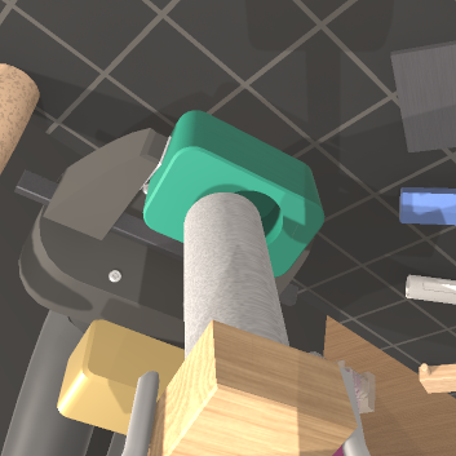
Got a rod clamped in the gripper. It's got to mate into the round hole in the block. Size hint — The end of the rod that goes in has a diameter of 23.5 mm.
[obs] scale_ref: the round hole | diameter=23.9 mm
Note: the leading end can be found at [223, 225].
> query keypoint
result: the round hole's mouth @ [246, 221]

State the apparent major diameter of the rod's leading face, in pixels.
77 px

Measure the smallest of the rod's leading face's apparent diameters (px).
64 px

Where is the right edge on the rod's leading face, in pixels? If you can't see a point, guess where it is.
[261, 222]

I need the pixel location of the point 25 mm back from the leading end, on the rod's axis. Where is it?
[228, 275]

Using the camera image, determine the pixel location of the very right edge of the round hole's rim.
[283, 220]

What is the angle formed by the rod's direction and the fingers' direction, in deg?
6°

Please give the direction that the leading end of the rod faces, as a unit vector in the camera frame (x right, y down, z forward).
[-0.15, -0.49, 0.86]

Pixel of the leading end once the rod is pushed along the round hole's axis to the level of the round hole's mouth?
[222, 210]

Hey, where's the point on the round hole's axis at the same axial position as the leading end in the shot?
[247, 237]

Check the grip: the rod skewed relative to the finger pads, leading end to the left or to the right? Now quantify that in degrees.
left, 6°

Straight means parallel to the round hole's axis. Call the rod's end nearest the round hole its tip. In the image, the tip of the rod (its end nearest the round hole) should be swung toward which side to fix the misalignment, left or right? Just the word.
right

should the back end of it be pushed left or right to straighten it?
left

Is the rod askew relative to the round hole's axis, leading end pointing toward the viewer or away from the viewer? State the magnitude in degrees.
away, 1°

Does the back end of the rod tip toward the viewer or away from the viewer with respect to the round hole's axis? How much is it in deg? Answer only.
toward, 1°

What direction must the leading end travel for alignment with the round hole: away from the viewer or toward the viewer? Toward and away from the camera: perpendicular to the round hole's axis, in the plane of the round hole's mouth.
away

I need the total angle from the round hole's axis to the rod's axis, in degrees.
4°
